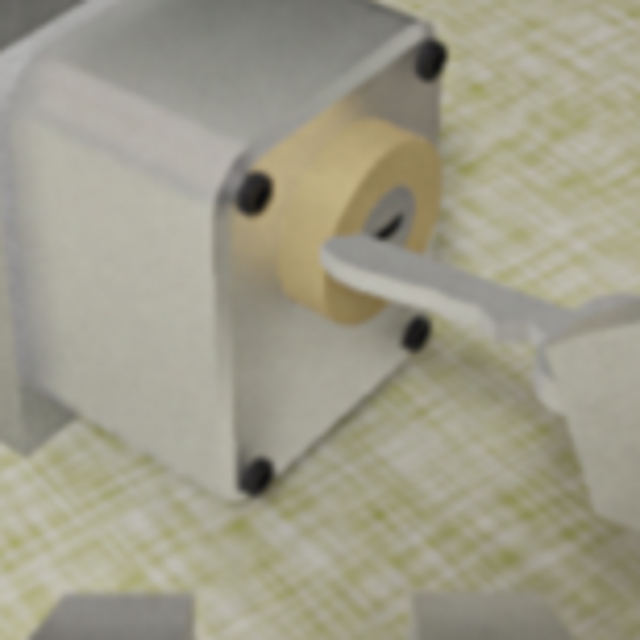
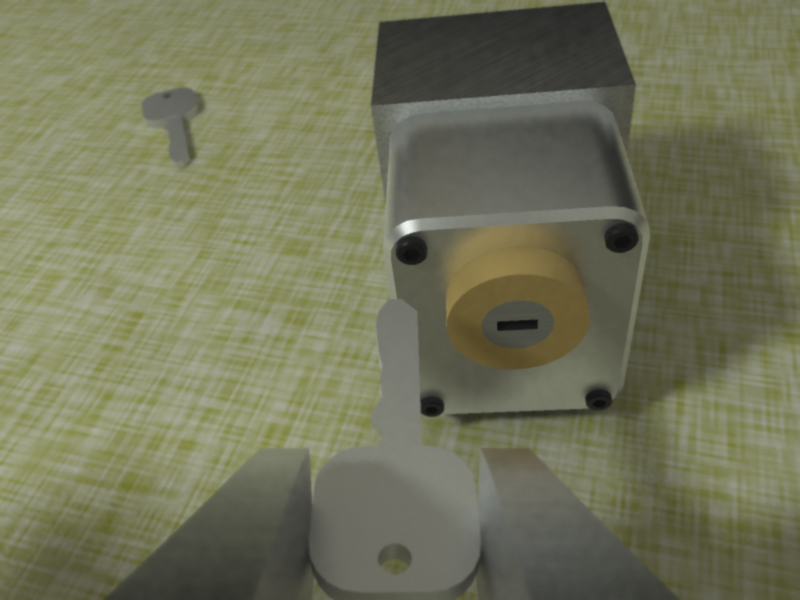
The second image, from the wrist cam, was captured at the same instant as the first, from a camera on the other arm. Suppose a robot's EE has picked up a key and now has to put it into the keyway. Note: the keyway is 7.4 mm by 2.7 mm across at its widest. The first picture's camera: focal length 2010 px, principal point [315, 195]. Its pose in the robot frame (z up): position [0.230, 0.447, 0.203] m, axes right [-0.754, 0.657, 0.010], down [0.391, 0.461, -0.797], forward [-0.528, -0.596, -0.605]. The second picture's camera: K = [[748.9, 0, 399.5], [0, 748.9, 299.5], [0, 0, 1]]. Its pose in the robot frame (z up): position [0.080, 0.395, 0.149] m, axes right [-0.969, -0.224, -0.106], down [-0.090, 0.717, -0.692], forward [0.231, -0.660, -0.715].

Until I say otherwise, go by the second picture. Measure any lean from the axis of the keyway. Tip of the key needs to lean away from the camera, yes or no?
No
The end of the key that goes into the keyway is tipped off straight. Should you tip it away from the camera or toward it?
toward
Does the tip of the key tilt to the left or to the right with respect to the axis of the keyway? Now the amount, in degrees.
left, 2 degrees
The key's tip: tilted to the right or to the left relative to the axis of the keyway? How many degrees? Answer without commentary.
left, 2 degrees
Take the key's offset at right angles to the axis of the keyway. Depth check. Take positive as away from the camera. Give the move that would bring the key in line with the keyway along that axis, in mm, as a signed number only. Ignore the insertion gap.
+13.1
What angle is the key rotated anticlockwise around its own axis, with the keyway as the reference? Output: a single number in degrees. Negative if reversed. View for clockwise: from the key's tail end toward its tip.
-6
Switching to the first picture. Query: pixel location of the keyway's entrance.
[385, 233]
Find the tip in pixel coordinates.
[326, 249]
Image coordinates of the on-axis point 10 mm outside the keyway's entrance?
[450, 264]
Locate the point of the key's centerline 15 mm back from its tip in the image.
[436, 290]
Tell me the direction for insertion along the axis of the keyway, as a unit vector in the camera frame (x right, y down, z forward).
[-0.79, -0.37, 0.48]
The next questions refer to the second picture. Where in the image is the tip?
[395, 304]
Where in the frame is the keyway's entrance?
[517, 325]
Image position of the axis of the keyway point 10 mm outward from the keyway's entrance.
[522, 367]
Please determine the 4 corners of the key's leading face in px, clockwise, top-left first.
[388, 299], [401, 299], [401, 310], [388, 310]
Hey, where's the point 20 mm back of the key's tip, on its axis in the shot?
[395, 394]
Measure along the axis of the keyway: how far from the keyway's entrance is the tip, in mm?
6.2 mm
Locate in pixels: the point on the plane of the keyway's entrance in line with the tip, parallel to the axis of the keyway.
[396, 278]
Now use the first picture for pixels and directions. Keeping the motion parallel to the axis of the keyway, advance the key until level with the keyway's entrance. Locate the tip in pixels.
[283, 229]
